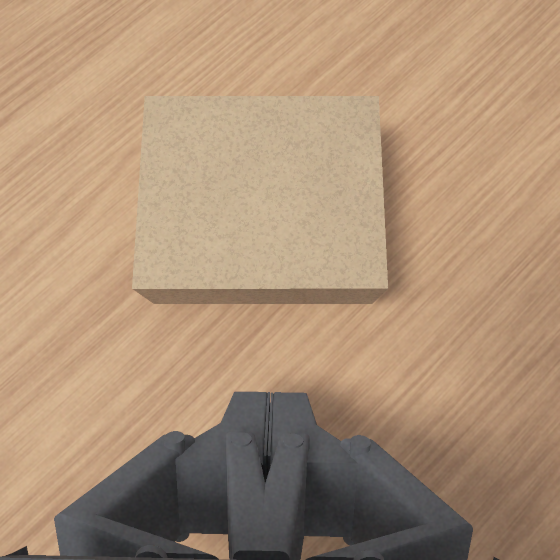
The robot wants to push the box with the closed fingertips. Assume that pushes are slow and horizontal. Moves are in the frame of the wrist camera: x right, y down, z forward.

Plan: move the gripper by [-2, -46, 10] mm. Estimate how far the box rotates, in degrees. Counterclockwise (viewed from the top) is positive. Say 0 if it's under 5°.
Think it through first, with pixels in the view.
The push goes from [269, 424] to [262, 260].
In the view, it goes mostly up.
The center of mass is at [262, 203]. Projected to the push's height, it's at [261, 194].
The push's line passes through the center of mass.
Pushing up, through the center of mass, slides it with almost no turn.
Answer: 0
